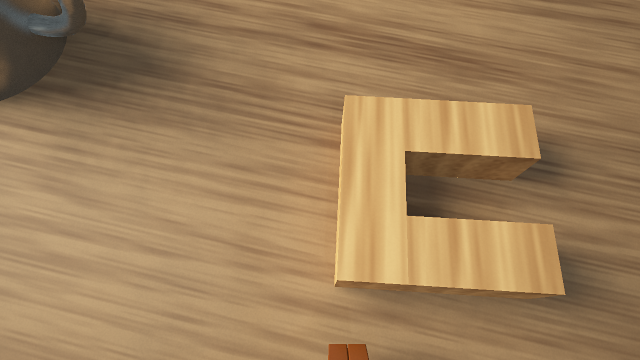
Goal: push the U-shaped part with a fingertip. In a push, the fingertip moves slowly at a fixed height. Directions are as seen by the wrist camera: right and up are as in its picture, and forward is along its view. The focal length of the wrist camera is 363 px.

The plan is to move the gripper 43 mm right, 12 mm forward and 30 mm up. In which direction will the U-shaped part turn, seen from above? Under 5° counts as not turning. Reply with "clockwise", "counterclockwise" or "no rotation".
counterclockwise
